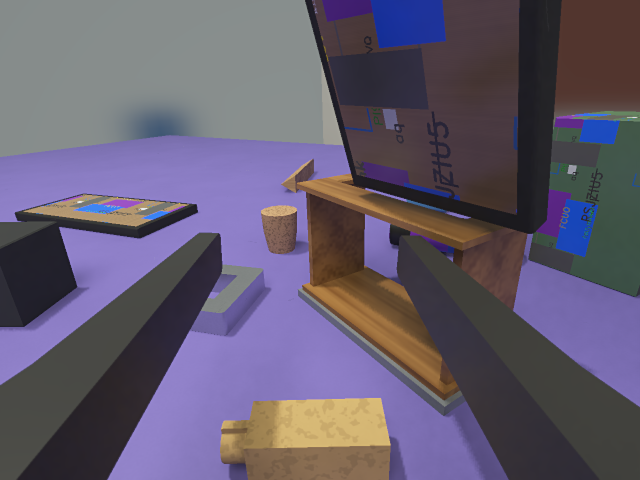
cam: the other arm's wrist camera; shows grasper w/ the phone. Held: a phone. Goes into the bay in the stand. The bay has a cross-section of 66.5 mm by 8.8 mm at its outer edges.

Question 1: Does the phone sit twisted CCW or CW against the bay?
It sits twisted 4° CCW.
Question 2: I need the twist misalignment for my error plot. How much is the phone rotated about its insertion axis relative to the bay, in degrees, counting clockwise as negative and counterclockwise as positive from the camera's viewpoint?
4°
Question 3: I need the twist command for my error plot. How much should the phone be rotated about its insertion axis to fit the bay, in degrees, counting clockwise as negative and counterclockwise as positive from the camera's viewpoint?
-4°
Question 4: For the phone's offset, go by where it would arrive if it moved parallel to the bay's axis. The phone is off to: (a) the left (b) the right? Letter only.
b
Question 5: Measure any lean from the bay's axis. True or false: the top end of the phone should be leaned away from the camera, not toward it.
True
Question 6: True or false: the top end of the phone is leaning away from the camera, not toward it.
False
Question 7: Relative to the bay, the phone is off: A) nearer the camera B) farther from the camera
A
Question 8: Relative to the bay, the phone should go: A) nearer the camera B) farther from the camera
B
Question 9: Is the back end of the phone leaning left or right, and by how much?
Left, 11°
